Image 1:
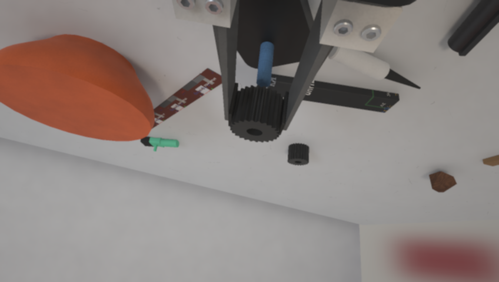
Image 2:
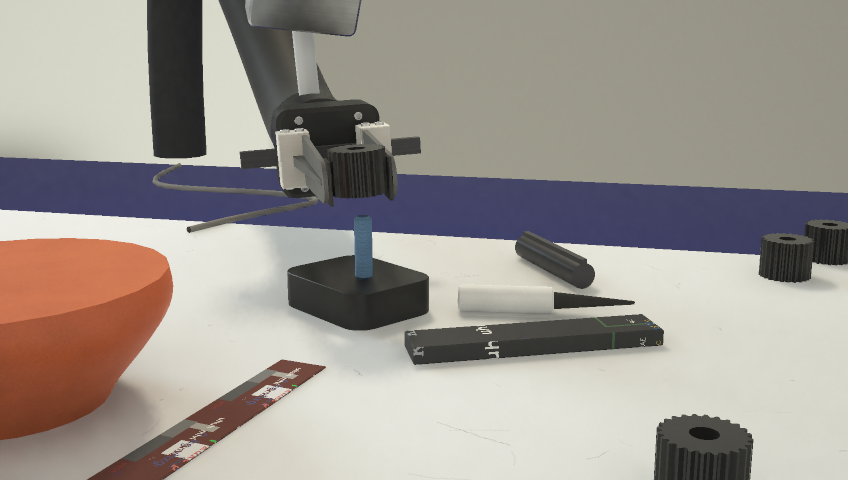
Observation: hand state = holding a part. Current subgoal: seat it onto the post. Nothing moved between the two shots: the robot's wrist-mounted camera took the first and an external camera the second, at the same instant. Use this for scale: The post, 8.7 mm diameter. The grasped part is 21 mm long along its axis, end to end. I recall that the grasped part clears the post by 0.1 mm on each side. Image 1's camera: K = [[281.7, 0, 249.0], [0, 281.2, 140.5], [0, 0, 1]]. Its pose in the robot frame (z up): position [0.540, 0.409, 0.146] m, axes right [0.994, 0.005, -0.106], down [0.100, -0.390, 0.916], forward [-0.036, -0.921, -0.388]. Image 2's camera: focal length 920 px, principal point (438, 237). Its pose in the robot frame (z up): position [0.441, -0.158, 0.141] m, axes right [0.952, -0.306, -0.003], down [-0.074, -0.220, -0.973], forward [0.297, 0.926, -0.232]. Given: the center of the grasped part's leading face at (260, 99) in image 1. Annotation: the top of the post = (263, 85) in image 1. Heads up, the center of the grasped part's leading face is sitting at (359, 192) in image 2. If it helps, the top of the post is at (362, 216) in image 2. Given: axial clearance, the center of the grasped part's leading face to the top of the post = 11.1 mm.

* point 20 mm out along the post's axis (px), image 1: (260, 114)
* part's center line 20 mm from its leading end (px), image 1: (254, 129)
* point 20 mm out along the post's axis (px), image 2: (361, 174)
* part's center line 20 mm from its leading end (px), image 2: (356, 151)
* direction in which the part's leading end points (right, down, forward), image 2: [0.05, 0.97, 0.24]
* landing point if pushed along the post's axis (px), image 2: (359, 215)
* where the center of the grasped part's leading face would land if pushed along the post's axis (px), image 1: (261, 83)

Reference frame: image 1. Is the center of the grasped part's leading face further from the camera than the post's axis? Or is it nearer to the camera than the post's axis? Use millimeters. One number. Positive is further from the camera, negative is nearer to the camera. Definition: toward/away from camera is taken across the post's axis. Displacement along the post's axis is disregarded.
-2.1

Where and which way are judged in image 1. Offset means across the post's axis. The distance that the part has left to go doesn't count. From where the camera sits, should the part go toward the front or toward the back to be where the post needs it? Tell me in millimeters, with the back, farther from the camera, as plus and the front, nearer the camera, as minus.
+2.1 mm

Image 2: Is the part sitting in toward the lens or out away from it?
out

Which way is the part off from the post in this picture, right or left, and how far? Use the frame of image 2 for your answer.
Left, 1.5 mm
